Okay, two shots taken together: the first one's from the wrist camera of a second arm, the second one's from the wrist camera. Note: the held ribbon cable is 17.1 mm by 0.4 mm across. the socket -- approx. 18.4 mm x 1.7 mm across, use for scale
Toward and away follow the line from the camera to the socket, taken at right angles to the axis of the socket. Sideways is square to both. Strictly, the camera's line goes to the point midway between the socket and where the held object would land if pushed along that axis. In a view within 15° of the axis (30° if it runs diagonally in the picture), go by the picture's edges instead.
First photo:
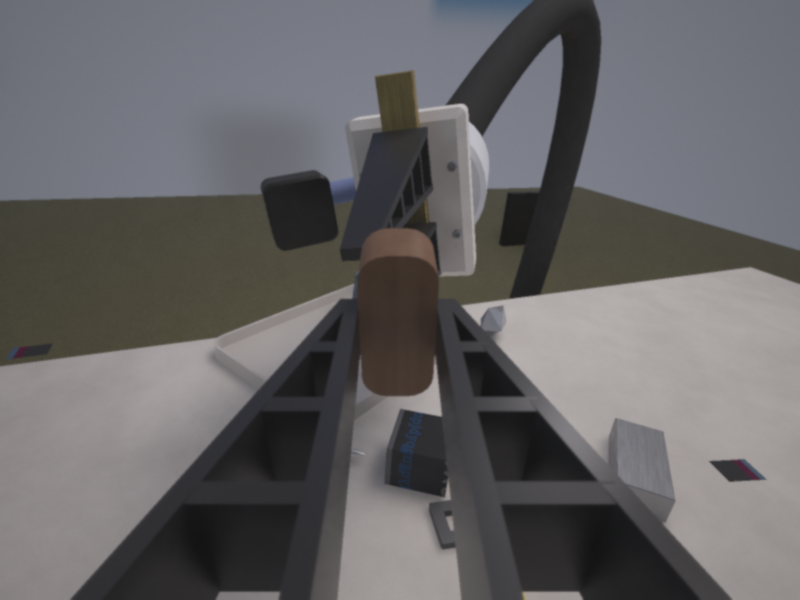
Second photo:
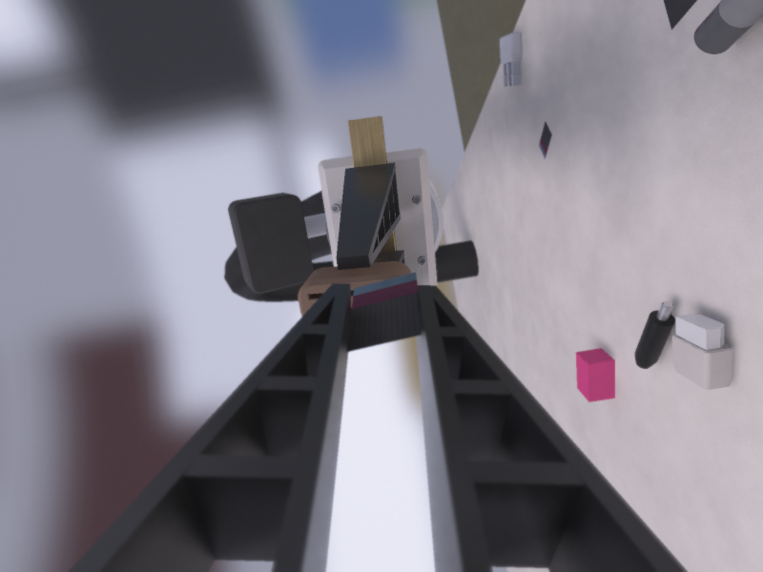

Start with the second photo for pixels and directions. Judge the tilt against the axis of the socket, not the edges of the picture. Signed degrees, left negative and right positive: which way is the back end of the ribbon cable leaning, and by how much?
+8°
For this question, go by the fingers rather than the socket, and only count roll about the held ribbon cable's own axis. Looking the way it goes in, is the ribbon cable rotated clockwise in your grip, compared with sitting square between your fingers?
No
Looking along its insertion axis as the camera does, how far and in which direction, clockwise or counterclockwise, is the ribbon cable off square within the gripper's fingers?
It's 18° counterclockwise off square in the fingers.
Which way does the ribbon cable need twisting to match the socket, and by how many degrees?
Clockwise, 10°
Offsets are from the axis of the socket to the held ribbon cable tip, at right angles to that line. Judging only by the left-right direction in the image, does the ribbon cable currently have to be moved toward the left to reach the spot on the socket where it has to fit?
Yes
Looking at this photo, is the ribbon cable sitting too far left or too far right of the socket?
It's sitting too far right.
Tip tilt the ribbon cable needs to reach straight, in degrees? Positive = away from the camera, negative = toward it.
+9°
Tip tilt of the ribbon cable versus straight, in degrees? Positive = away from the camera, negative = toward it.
-9°
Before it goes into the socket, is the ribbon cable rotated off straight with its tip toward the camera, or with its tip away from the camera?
It's rotated with its tip toward the camera.
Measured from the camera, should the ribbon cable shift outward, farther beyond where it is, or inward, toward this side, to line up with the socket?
Outward
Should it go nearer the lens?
No
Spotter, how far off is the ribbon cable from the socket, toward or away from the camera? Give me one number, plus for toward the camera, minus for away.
+17.8 mm
